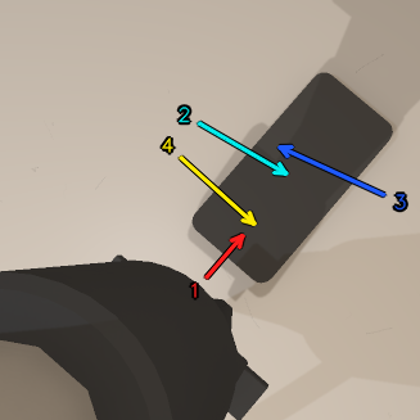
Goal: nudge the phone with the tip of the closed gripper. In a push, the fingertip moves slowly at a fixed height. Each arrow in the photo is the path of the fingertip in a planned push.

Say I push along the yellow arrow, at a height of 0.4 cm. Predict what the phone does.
It slides, and turns counterclockwise by about 25° (seen from above).
